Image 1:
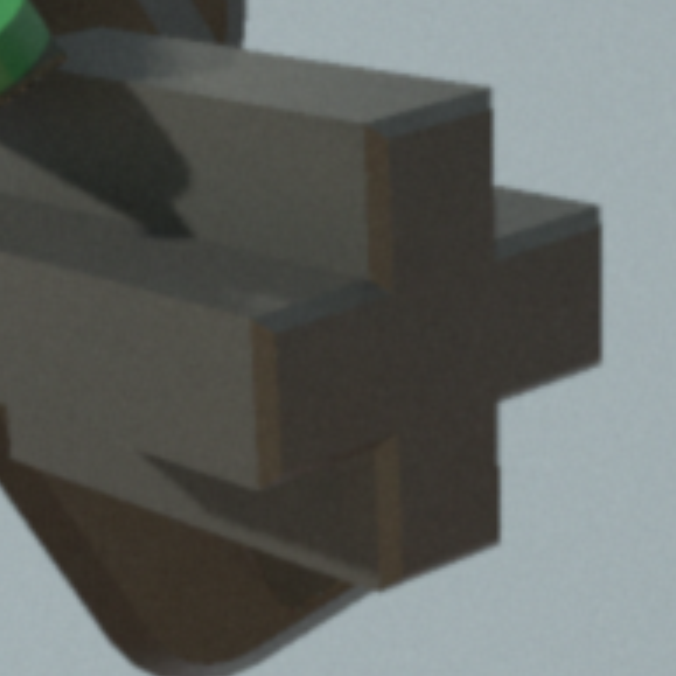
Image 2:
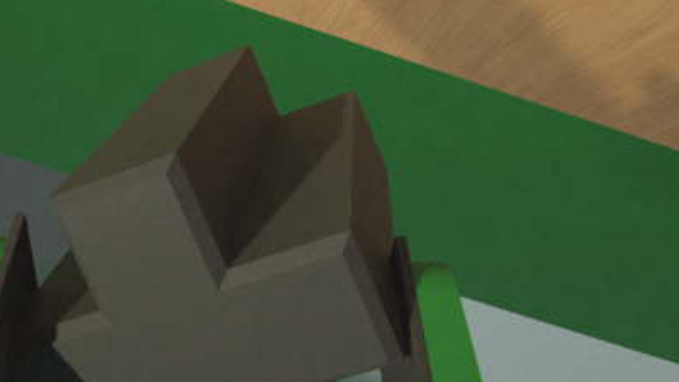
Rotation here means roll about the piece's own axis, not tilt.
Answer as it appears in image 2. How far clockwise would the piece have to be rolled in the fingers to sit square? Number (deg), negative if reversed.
+27
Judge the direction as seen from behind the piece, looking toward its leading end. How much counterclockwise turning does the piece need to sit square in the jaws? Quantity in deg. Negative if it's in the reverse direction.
-27
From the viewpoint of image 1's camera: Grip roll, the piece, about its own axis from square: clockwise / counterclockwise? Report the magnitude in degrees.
clockwise, 27°
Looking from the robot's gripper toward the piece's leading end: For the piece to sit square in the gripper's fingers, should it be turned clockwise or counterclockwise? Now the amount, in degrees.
clockwise, 27°
